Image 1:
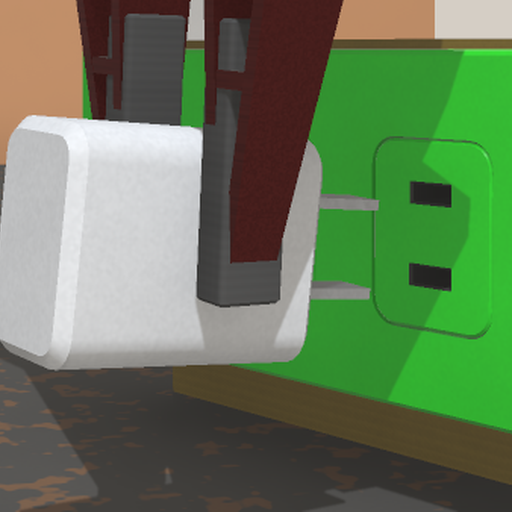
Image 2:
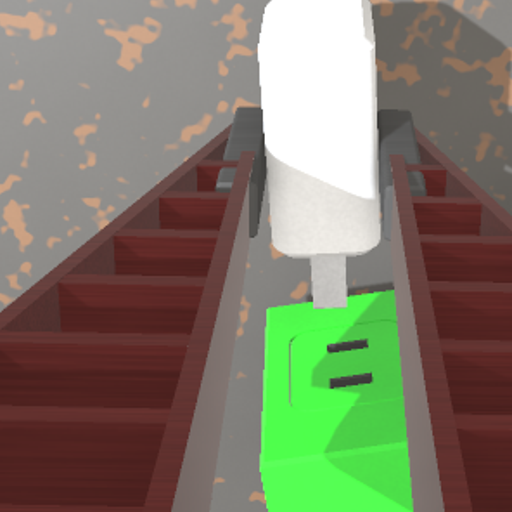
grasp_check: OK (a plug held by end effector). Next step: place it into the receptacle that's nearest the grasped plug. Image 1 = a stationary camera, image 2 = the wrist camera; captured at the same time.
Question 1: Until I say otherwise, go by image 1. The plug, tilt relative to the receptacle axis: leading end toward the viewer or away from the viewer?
toward

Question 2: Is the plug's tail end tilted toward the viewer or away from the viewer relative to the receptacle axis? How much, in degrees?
4.2° away

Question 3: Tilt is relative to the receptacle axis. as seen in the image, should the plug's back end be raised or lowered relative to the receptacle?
it should be lowered.

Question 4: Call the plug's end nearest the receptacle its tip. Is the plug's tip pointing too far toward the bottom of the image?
Yes

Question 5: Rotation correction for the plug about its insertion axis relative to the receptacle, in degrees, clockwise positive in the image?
-2.5

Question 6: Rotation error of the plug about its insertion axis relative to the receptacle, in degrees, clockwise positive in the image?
+2.5

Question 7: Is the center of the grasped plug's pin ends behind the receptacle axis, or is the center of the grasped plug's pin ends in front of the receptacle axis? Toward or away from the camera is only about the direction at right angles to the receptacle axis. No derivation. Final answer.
in front
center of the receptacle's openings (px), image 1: (430, 235)
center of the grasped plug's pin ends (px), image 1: (361, 246)
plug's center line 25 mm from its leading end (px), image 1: (222, 243)
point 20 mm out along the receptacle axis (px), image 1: (338, 247)
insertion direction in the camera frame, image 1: [0.77, -0.03, 0.63]
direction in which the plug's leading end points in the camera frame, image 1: [0.83, 0.06, 0.56]
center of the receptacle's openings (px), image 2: (349, 362)
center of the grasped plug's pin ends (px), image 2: (330, 288)
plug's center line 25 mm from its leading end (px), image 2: (324, 171)
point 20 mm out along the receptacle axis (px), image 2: (335, 271)
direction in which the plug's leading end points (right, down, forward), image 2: [0.04, 0.92, 0.40]
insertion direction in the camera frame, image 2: [0.14, 0.94, 0.31]
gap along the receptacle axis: 17 mm
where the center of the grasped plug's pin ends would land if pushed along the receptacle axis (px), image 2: (342, 363)
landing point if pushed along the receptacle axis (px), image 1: (437, 236)
